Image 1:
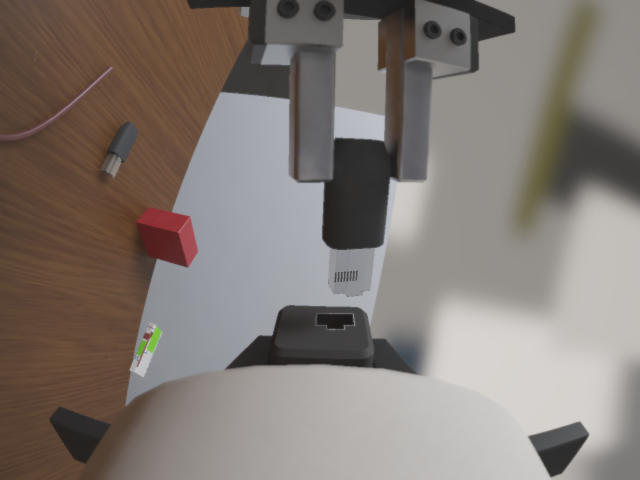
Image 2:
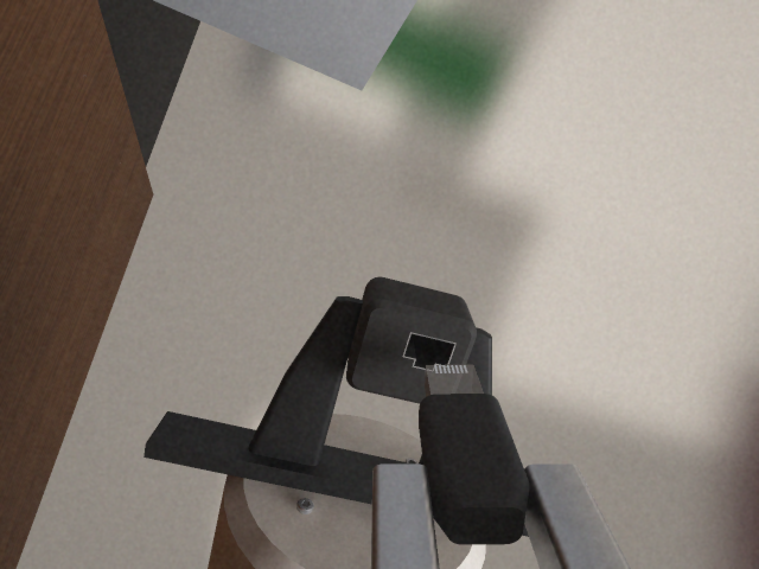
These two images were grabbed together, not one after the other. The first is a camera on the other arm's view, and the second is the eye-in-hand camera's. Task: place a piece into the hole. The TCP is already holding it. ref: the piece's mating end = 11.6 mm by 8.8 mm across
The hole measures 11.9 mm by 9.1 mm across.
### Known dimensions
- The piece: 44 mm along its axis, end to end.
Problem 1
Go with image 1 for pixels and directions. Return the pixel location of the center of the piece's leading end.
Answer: (348, 287)

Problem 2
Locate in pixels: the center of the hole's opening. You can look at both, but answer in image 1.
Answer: (335, 319)

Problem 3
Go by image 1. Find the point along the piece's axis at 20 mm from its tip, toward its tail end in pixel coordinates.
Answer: (353, 225)

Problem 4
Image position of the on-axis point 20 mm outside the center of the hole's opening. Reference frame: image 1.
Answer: (337, 262)

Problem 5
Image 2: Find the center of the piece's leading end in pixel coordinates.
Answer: (448, 375)

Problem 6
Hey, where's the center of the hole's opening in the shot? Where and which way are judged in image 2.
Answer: (429, 350)

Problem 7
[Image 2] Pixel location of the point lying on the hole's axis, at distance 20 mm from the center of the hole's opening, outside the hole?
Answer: (437, 392)

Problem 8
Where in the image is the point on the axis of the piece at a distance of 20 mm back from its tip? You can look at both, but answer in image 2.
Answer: (462, 429)

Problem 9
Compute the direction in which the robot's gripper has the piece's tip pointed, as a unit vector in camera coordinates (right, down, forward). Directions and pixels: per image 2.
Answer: [-0.01, -0.39, 0.92]

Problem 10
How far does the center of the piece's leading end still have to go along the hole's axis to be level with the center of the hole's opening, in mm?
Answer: 11.6 mm

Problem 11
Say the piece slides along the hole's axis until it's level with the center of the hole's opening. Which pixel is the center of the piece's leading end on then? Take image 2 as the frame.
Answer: (443, 352)

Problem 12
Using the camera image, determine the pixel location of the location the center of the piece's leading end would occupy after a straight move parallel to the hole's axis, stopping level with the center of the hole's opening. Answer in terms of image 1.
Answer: (346, 319)

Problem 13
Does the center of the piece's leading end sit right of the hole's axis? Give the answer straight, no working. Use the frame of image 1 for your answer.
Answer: yes

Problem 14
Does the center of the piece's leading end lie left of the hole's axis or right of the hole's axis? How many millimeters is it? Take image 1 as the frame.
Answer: 3.8 mm right

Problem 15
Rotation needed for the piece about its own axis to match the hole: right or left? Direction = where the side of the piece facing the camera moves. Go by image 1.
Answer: left

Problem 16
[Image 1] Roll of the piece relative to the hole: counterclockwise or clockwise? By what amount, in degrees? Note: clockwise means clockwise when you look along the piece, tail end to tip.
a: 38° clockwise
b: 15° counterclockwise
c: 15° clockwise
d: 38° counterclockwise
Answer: b

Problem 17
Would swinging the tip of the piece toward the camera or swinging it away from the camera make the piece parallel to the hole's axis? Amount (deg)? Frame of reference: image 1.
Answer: 1° toward

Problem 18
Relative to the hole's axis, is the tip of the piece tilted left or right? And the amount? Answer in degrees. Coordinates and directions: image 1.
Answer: 1° left

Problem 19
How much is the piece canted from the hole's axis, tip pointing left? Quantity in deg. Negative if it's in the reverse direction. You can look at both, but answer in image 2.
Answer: 0

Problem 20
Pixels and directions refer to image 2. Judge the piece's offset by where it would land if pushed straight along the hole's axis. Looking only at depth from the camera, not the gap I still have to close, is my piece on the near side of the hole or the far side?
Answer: It's on the far side.

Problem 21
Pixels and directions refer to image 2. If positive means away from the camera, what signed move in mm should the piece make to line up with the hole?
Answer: -1.6 mm
